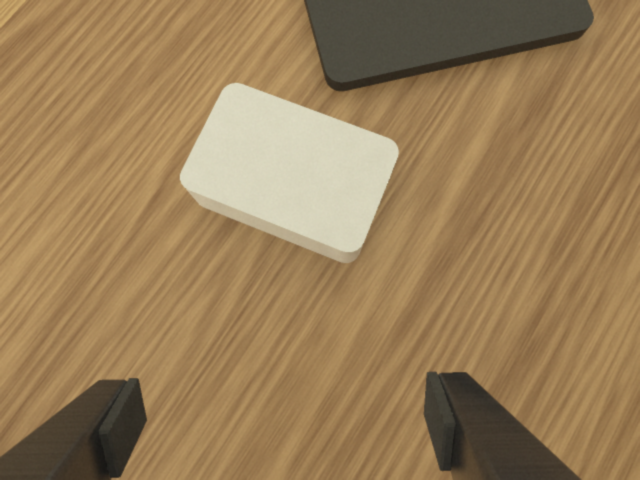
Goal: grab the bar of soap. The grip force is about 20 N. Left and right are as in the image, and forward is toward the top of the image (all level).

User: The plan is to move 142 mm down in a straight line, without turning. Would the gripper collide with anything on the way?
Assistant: Yes
